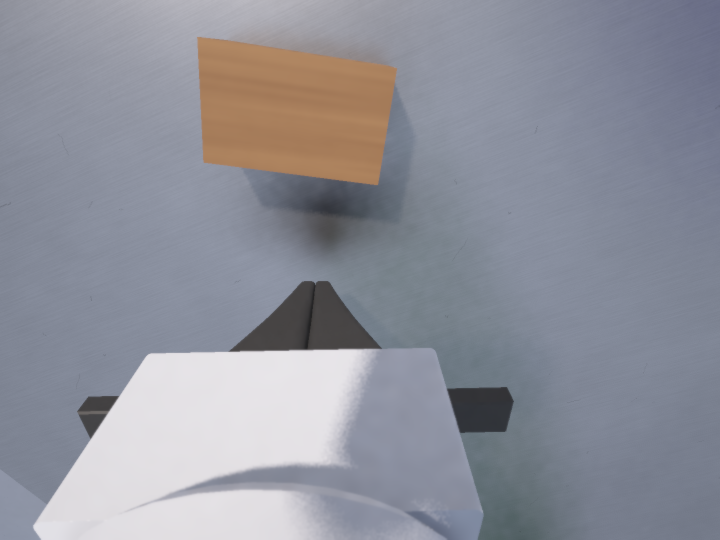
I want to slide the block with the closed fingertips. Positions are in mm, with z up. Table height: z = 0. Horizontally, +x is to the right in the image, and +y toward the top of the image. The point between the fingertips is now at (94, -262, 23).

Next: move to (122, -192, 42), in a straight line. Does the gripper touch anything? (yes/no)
no

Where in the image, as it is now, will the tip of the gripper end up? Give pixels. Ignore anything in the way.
(402, 113)
